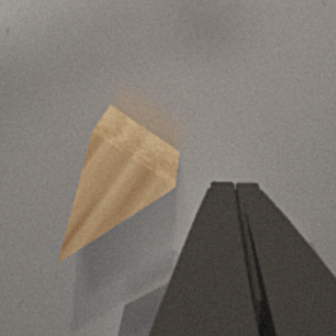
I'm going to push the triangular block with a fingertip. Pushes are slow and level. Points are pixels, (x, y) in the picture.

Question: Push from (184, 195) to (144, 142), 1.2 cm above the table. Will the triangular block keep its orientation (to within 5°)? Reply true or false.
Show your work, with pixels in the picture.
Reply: In the picture, it goes mostly up.
The center of mass is at (116, 175). Projected to the push's height, it's at (119, 167).
The push's line passes right of the center of mass.
Pushing up, right of the center of mass, turns it counterclockwise.
Answer: false
